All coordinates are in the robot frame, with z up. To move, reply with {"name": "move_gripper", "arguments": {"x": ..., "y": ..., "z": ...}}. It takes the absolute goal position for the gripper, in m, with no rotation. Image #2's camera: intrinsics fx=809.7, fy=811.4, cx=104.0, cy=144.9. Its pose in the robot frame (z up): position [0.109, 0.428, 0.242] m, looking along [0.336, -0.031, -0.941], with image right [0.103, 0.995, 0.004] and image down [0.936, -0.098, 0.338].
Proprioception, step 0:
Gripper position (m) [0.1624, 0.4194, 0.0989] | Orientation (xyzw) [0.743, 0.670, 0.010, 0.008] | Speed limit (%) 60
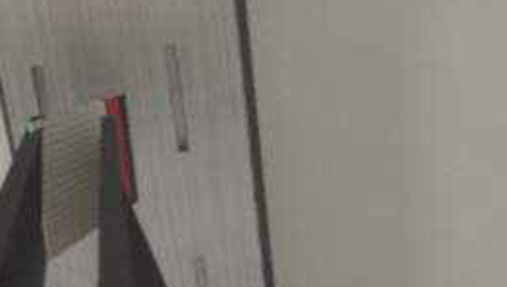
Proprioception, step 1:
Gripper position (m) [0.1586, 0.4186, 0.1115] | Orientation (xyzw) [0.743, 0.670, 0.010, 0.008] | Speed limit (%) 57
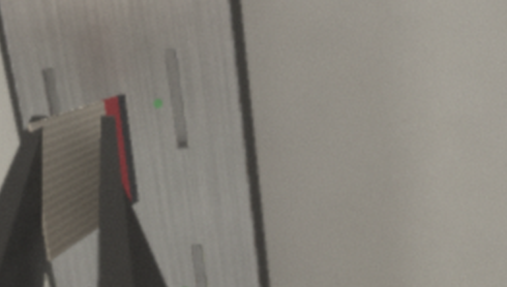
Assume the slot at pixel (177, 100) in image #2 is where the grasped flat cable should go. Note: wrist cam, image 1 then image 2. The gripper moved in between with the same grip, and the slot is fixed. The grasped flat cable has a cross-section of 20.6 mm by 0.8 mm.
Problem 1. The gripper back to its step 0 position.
{"name": "move_gripper", "arguments": {"x": 0.1624, "y": 0.4194, "z": 0.0989}}

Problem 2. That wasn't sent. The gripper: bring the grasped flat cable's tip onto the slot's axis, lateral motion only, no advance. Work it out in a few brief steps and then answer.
Now at [0.1586, 0.4186, 0.1115]
Move by [-0.0017, 0.0110, 0.0000]
x: 0.1586 - 0.0017 = 0.1569
y: 0.4186 + 0.0110 = 0.4296
z: 0.1115 + 0.0000 = 0.1115
Answer: {"name": "move_gripper", "arguments": {"x": 0.1569, "y": 0.4296, "z": 0.1115}}
